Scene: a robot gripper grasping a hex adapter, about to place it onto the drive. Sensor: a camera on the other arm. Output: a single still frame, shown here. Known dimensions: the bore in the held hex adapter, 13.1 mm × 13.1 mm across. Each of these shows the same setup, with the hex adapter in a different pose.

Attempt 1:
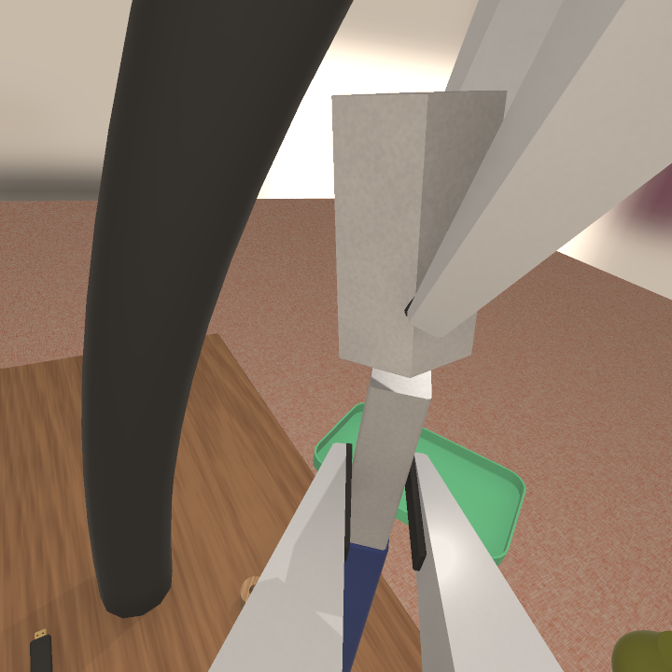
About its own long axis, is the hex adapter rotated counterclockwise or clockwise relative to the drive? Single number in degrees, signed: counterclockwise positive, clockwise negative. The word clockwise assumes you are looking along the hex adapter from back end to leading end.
9
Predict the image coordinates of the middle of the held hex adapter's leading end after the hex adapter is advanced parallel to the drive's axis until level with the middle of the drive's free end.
(391, 376)
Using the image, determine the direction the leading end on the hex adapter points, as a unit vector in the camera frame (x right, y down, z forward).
[0.03, 0.88, 0.48]

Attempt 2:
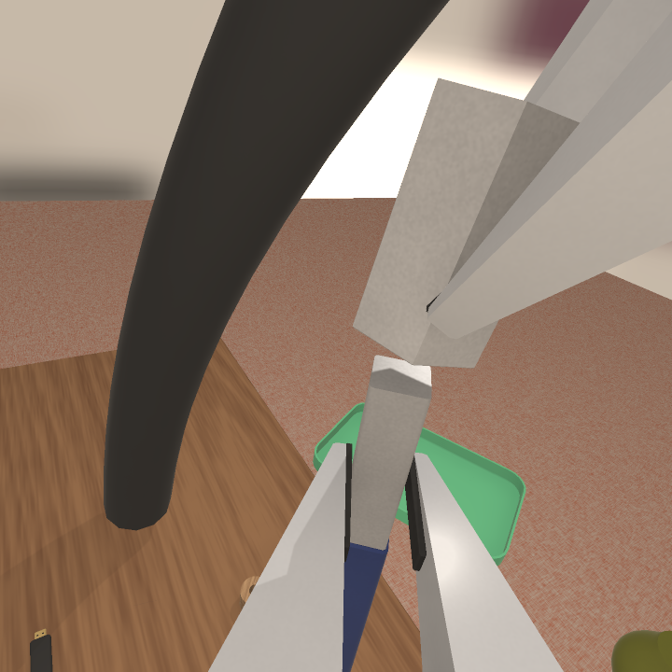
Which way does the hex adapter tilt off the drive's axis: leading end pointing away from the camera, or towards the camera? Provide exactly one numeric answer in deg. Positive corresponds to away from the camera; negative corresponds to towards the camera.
-5
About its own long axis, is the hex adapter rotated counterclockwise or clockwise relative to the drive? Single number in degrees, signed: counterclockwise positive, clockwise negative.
-1
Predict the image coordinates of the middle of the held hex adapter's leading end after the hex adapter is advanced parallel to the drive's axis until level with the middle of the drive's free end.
(403, 370)
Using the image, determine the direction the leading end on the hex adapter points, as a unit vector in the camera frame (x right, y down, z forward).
[-0.28, 0.85, 0.45]

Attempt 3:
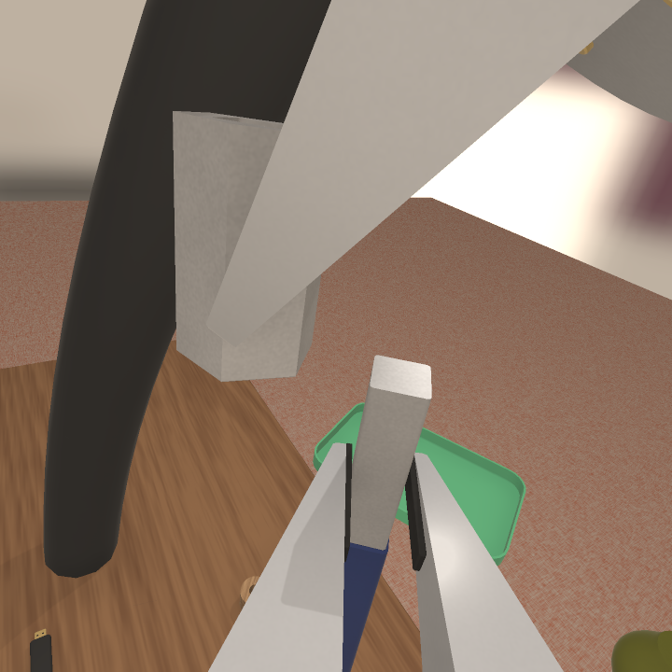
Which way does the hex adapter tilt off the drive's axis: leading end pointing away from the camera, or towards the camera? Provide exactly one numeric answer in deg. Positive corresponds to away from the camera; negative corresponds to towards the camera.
-4
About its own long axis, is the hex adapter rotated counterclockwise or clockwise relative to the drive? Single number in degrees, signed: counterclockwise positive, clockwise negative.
-1
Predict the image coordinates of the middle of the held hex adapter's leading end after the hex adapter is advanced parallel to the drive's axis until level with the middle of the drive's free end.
(247, 352)
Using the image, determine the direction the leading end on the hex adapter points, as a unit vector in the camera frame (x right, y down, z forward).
[-0.14, 0.88, 0.45]
